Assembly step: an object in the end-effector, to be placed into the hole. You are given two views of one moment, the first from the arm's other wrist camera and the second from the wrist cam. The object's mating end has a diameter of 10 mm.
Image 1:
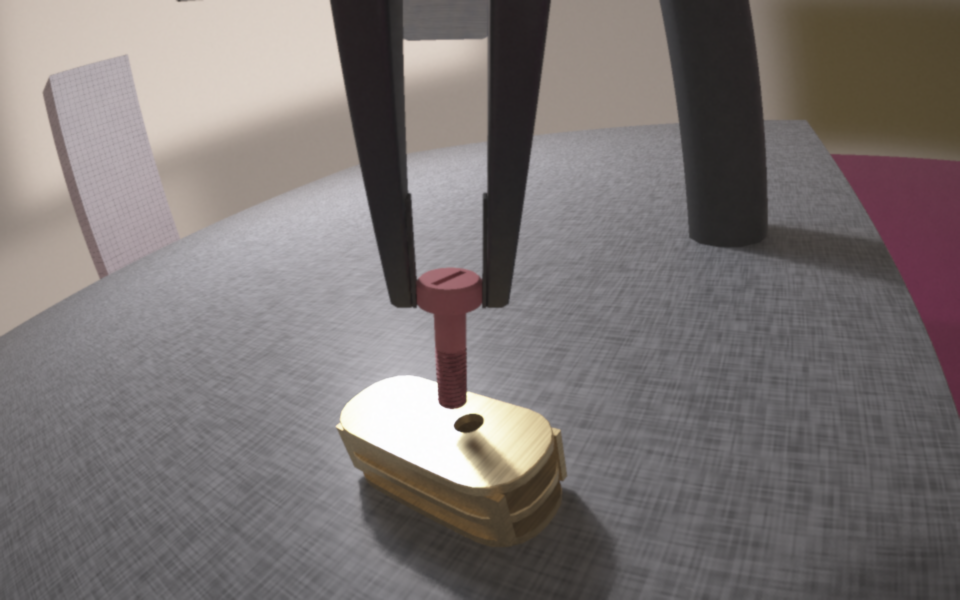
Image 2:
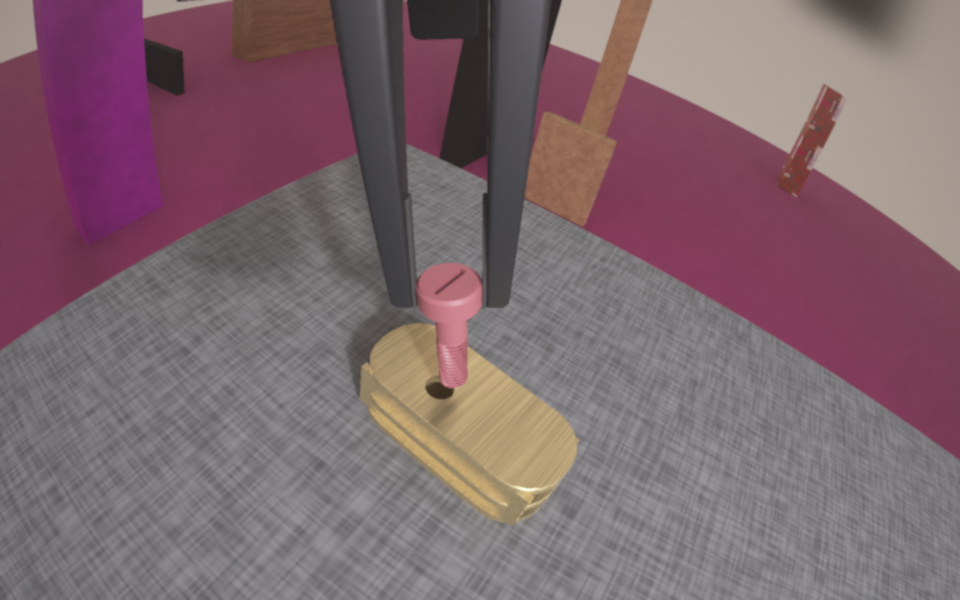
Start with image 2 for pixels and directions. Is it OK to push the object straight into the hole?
No. Tilt the object's rear end 12° to the right, pivoting on its tip. Move the object 3.8 mm to the left and 1.0 mm further from the camera. Then push it straight in.
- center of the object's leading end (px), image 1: (452,401)
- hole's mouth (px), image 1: (468,422)
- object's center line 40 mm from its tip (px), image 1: (449,287)
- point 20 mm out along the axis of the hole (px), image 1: (455,373)
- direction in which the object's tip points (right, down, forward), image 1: [0.00, 0.91, 0.41]
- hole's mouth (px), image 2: (439,387)
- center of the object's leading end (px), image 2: (453,377)
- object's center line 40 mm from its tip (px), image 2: (449,289)
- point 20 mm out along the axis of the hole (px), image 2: (449,351)
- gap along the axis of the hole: 8.5 mm
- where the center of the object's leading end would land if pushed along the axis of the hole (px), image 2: (449,392)
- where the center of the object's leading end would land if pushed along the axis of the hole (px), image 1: (458,421)
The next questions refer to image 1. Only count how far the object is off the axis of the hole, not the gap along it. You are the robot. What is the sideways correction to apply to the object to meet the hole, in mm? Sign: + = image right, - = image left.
+3.2 mm
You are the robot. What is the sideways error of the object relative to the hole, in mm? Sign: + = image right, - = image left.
-3.2 mm
